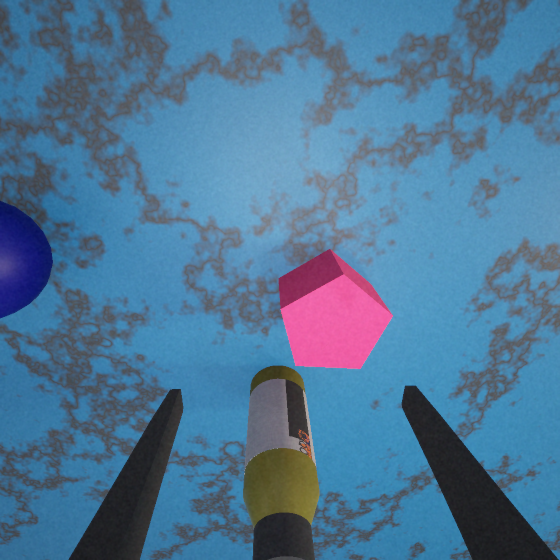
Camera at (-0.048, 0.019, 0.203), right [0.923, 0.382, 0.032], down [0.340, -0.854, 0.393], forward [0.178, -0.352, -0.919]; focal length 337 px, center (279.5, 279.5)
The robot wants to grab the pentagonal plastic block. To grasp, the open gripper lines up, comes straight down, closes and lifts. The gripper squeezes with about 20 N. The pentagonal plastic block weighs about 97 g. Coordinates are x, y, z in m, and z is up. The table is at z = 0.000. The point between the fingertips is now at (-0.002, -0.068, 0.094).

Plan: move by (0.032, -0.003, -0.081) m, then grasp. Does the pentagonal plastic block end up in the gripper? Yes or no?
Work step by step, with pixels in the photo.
Open fingertips: (257, 326) and (396, 325)
Their height above the table: 0.013 m
Way in: clear.
The fingers overlap it by 0.029 m from their tips.
Width at the pads: 0.048 m
Once gripped, the pads press on it about 20° from head-on.
Weight: about 97 g
Center of mass: (328, 310), 0.016 m horizontally from the middle of where it's gripped
The pads can hold that.
Answer: Yes
